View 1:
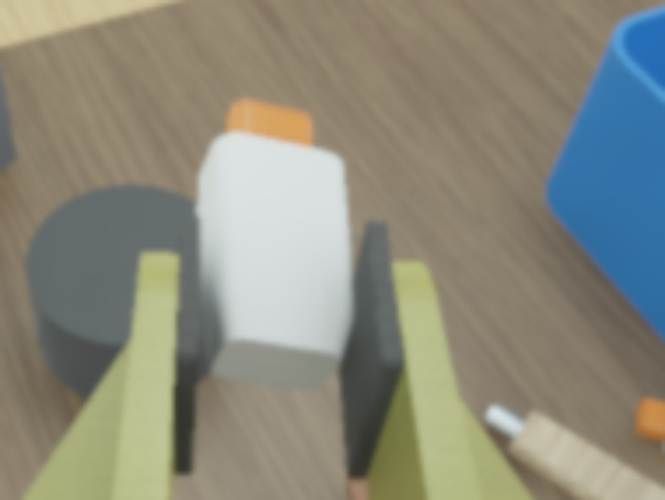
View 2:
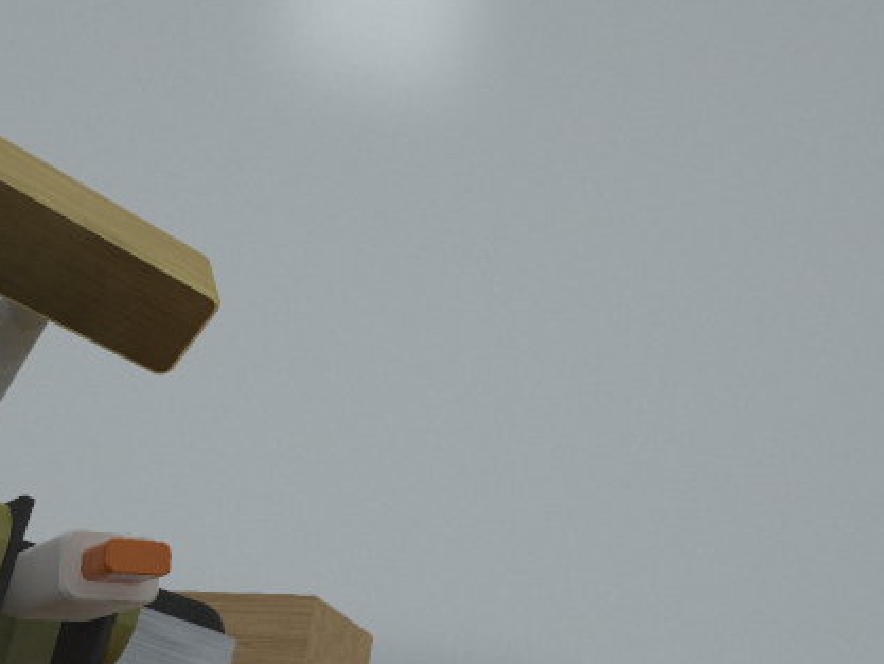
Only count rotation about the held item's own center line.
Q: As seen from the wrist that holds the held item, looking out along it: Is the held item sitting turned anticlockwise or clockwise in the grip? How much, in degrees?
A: clockwise, 14.3°
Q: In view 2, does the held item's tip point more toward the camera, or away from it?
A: toward
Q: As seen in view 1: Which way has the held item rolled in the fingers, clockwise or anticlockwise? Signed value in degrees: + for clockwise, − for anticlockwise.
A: 14.3
